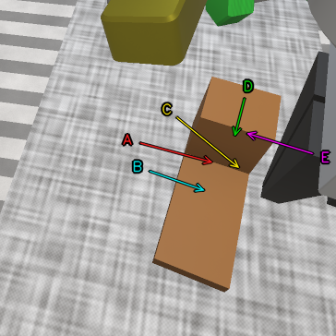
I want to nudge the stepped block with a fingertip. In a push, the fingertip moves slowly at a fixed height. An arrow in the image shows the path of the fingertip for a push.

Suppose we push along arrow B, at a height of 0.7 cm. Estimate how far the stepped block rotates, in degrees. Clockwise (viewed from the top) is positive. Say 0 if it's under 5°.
-22
